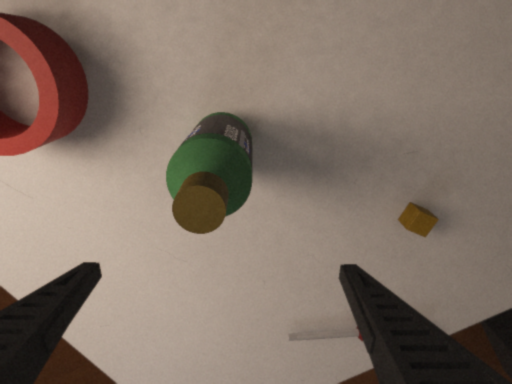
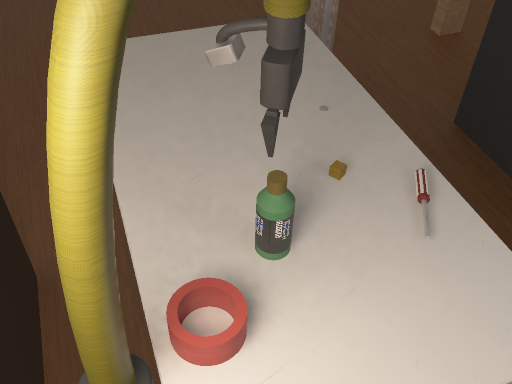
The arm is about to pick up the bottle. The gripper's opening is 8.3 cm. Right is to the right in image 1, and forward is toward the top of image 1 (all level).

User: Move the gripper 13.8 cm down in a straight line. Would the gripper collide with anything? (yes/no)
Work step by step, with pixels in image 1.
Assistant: Path of the gripper's tip: (221, 270) to (237, 156)
Height above the table: 20.4 cm to 6.5 cm
After 9.8 cm, a finger hits the bottle at (168, 178).
Answer: yes
